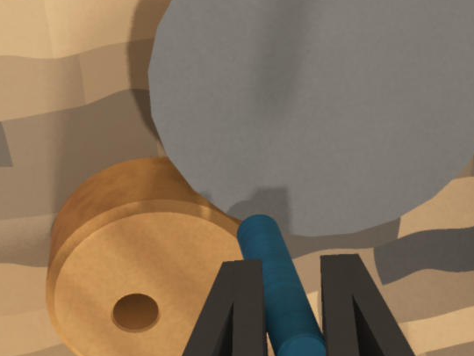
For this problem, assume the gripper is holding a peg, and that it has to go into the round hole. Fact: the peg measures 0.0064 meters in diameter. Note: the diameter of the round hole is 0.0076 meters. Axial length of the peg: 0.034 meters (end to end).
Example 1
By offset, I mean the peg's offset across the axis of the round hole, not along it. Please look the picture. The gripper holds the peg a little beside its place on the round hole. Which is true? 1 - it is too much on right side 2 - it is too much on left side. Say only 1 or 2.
1

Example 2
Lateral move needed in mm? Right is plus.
-20.1 mm

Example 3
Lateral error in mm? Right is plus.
20.1 mm

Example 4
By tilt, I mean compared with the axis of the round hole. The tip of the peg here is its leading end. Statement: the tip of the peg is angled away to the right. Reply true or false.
false

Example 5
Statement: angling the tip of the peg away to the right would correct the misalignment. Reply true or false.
true

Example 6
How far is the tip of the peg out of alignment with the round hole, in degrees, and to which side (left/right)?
4 degrees, left

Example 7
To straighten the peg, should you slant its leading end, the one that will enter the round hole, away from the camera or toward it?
toward

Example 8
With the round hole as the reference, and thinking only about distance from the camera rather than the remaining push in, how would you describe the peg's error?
Closer to the camera than the target

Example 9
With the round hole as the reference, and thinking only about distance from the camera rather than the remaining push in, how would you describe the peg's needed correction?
Further from the camera

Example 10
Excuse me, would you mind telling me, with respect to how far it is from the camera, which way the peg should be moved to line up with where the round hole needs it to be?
Farther from the camera
